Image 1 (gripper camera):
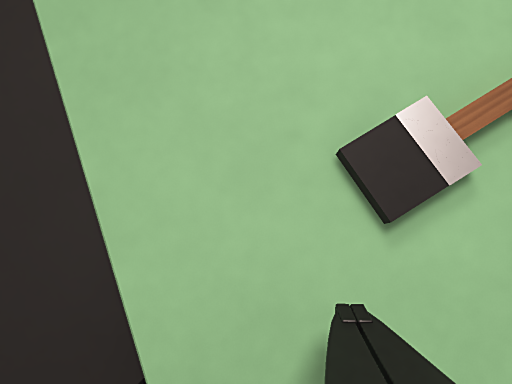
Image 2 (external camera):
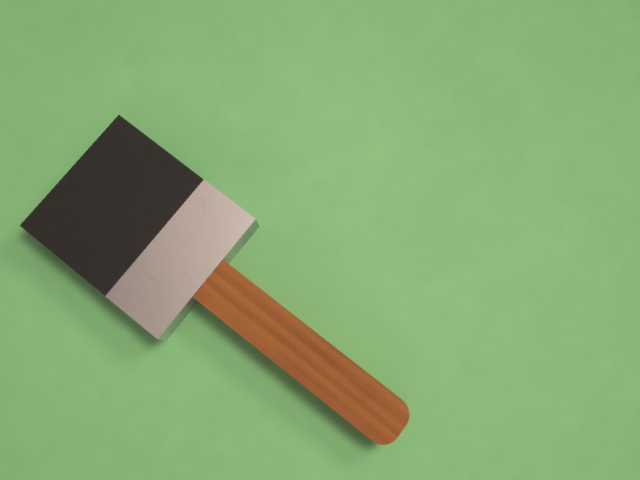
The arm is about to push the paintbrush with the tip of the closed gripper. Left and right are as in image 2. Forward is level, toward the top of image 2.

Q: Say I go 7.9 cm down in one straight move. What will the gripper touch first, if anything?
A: The table
